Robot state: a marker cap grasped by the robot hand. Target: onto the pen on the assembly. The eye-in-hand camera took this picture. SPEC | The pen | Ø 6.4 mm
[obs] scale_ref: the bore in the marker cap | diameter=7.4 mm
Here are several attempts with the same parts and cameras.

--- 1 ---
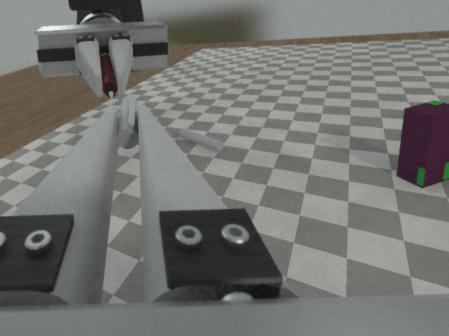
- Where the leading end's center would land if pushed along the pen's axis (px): [128, 102]

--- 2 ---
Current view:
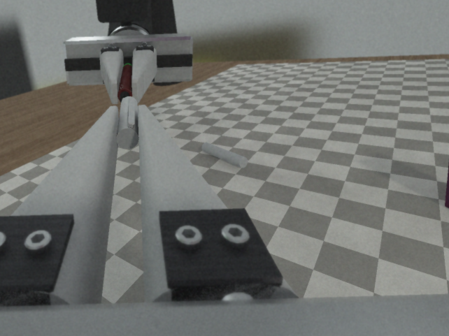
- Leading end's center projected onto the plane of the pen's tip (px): [129, 102]

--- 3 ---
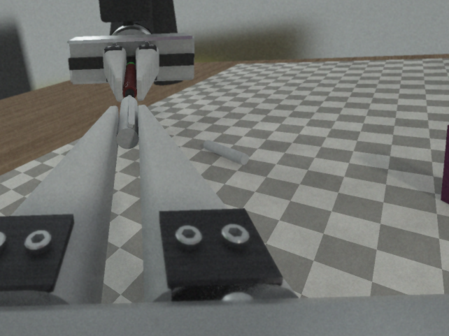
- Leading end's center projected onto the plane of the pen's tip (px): [129, 100]

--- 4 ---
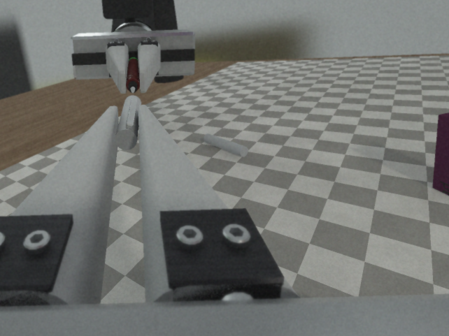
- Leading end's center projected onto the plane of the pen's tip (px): [133, 95]
